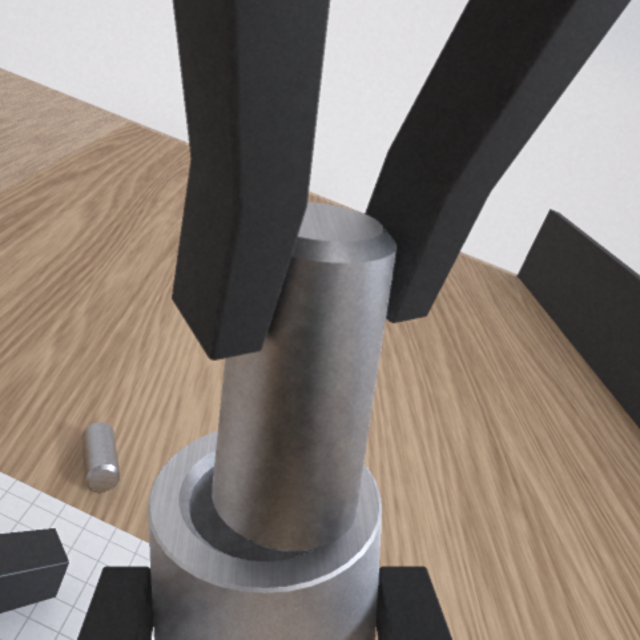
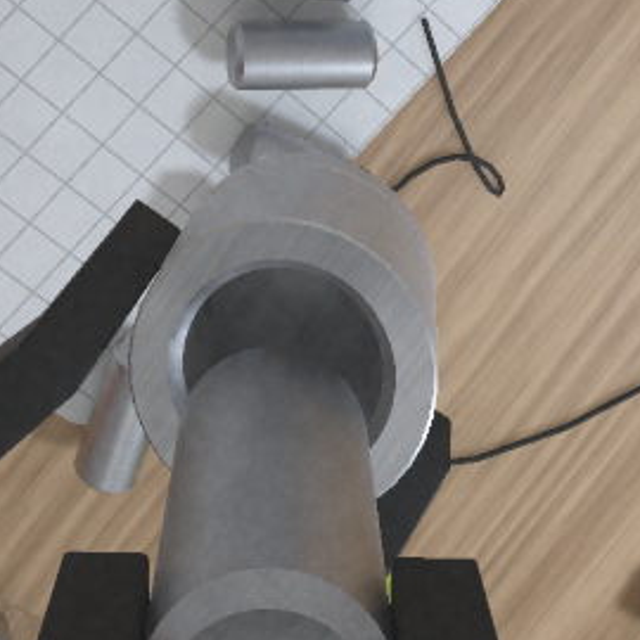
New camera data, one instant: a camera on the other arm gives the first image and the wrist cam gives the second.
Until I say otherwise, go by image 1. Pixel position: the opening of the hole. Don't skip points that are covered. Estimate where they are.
(264, 493)
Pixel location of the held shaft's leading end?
(282, 507)
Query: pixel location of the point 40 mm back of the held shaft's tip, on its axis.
(315, 249)
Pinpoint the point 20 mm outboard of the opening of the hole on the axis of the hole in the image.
(264, 378)
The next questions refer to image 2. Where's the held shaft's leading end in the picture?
(272, 430)
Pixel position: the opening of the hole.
(280, 373)
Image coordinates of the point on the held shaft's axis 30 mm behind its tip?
(269, 600)
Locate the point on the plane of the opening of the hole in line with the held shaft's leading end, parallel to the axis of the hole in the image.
(274, 423)
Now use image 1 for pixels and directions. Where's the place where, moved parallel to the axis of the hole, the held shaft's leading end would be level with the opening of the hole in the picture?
(282, 518)
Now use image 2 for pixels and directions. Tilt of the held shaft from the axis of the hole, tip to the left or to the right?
left
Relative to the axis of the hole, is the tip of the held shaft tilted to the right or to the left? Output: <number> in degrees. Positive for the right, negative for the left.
-7
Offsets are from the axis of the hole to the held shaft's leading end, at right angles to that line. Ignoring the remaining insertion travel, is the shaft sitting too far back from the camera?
Yes.
